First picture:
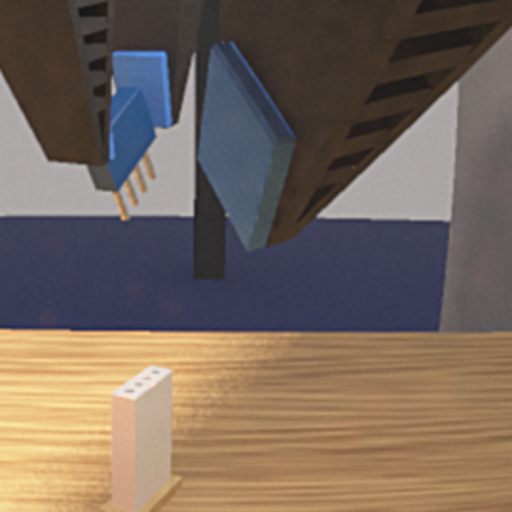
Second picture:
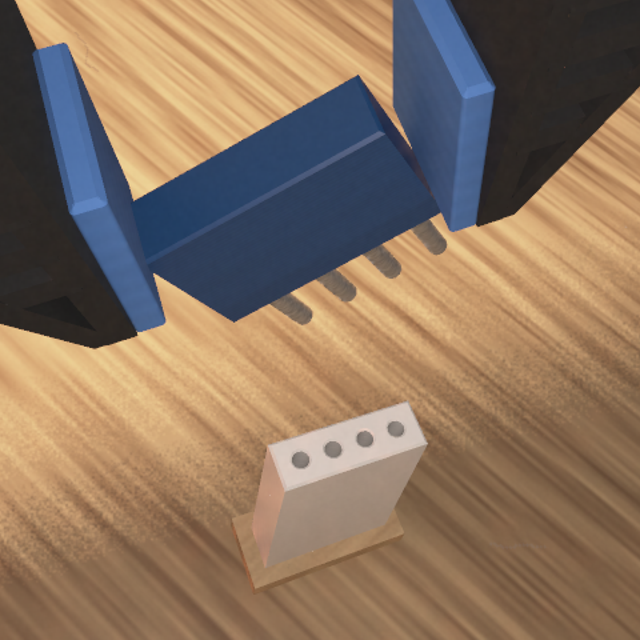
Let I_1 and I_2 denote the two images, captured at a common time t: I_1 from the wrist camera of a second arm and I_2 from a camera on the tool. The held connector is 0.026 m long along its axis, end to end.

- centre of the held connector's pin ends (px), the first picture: (139, 197)
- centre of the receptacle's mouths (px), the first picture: (142, 380)
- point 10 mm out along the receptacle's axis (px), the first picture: (142, 346)
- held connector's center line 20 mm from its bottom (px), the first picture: (116, 132)
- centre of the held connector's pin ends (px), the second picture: (369, 281)
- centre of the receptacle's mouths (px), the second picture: (349, 443)
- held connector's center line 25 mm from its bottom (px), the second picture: (252, 172)
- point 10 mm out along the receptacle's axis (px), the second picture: (360, 414)
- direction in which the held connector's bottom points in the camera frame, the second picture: [0.35, 0.37, 0.86]
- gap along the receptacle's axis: 52.4 mm
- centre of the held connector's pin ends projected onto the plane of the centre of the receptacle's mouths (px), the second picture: (309, 478)
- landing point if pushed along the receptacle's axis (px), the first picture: (139, 392)
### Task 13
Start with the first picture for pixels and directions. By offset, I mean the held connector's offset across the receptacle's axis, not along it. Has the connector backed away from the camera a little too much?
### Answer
No
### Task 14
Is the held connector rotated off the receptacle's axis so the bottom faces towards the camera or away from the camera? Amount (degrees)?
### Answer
away, 29 deg
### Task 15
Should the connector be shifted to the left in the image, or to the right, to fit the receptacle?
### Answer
It should be shifted to the right.
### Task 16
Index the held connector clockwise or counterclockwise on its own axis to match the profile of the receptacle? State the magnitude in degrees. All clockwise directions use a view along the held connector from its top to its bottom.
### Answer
counterclockwise, 3 deg
